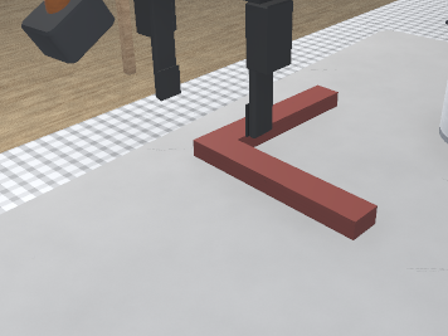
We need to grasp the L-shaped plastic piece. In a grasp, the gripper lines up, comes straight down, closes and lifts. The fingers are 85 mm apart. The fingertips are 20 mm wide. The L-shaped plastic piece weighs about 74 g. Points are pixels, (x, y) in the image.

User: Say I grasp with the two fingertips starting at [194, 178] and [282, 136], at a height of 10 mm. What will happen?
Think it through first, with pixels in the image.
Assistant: Way in: clear.
The fingers overlap it by 3 mm from their tips.
Width at the pads: 22 mm
Once gripped, the pads press on it head-on.
Weight: about 74 g
Center of mass: [278, 147], 34 mm horizontally from the middle of where it's gripped
The pads can hold that.
Answer: It's held firmly, and lifts cleanly.
